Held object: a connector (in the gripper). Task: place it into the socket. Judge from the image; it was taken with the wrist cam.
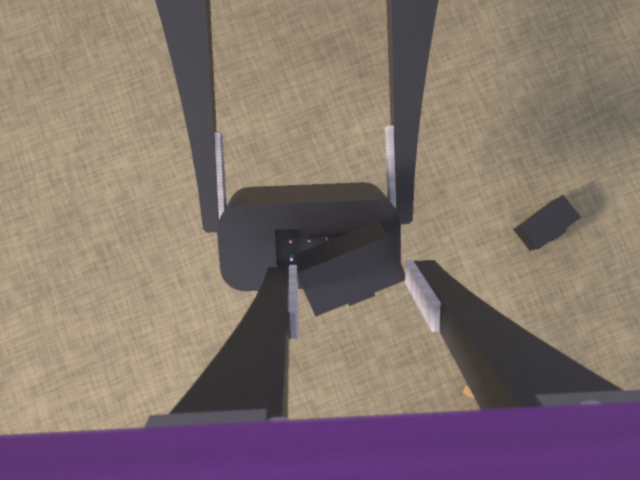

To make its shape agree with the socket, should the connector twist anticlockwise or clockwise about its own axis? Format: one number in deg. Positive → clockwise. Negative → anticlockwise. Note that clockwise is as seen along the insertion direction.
20
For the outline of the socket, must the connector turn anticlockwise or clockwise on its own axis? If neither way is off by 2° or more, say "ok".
Clockwise
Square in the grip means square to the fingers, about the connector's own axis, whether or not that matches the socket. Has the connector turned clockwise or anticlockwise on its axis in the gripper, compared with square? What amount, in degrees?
Anticlockwise, 20°
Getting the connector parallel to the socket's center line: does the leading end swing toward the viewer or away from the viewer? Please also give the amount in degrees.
Away, 8°
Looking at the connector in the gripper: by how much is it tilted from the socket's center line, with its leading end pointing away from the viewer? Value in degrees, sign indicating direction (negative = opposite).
-8
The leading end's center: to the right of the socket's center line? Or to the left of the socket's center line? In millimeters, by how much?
Right, 7.5 mm
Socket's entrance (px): [318, 250]
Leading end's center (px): [344, 257]
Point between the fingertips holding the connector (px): [351, 273]
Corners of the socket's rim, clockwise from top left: [274, 229], [361, 226], [361, 271], [277, 274]
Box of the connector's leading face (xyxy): [294, 220, 393, 293]
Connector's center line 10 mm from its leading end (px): [350, 270]
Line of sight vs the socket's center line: 16°
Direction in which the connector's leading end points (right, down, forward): [-0.12, -0.36, 0.92]
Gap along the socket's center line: 11.3 mm
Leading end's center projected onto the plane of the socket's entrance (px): [341, 247]
